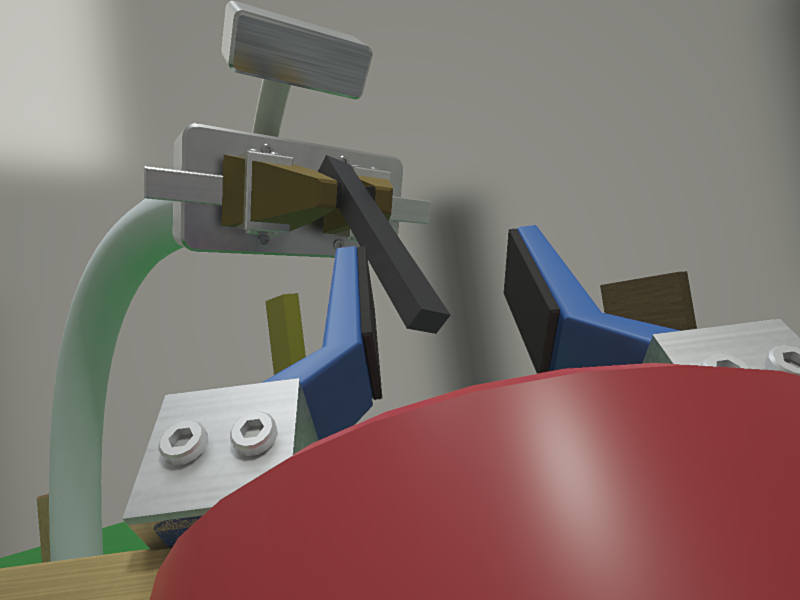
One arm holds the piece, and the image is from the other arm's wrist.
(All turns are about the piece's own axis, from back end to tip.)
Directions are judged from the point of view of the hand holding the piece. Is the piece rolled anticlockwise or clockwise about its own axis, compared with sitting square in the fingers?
anticlockwise
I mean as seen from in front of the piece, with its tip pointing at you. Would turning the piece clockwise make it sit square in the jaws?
no
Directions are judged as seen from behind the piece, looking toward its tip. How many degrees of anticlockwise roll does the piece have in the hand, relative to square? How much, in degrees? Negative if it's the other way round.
+13.1
